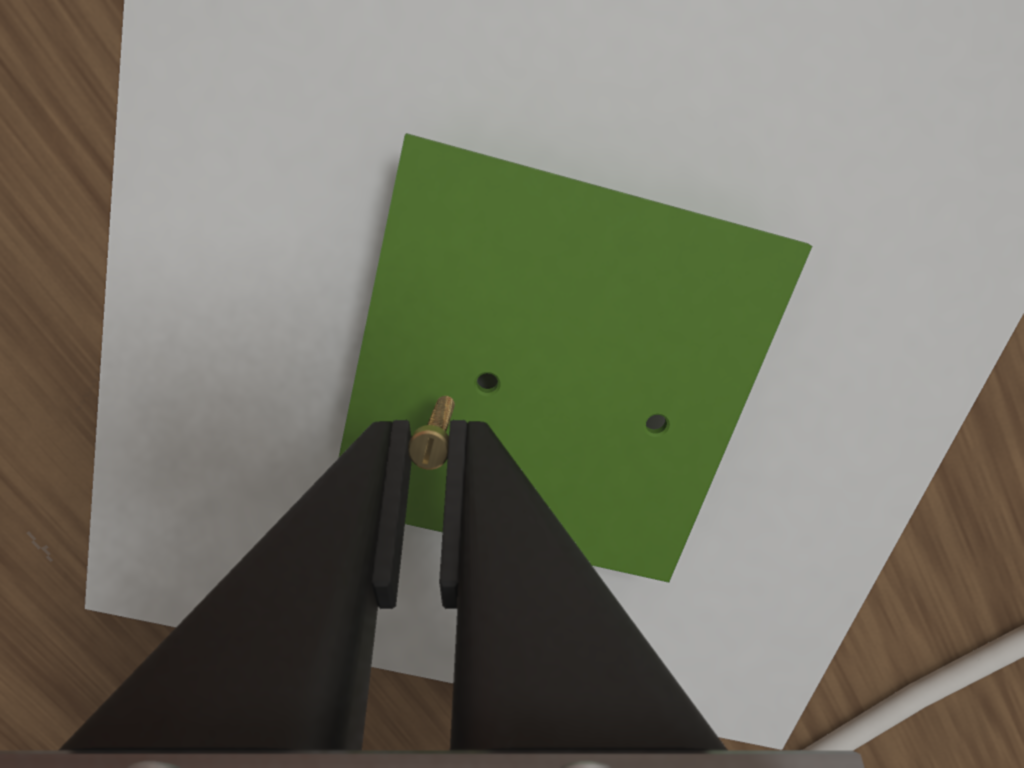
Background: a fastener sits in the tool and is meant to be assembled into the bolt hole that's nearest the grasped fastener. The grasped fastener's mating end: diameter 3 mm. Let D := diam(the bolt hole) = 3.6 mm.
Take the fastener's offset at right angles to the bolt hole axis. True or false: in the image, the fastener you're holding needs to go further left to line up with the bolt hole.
False
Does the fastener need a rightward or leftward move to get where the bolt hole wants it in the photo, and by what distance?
Rightward, 6.4 mm
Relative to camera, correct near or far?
Near
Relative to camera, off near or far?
Far
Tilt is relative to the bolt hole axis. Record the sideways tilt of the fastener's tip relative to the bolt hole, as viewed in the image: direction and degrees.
Right, 3°
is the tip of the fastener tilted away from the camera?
yes
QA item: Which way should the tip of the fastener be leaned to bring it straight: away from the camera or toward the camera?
The tip should be leaned 6° toward the camera.
